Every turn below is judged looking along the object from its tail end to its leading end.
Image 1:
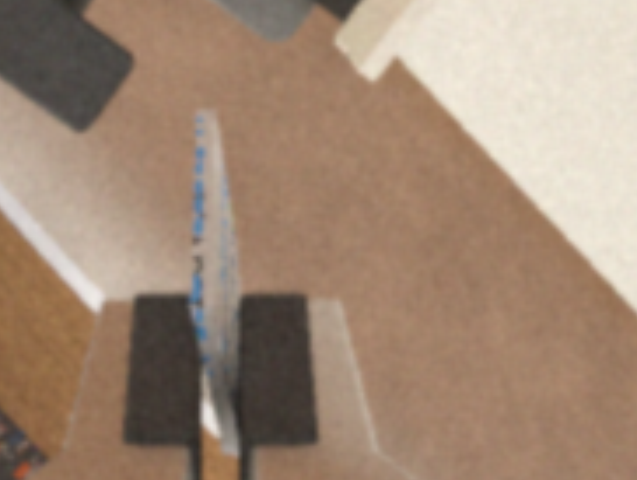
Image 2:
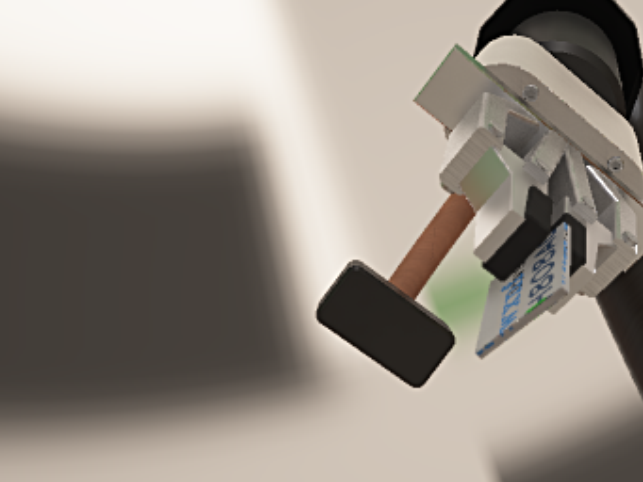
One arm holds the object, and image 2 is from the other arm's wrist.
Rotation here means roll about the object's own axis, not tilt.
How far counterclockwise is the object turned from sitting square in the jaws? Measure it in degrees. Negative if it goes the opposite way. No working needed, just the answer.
7
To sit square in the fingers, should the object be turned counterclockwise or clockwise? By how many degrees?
Clockwise, 7°
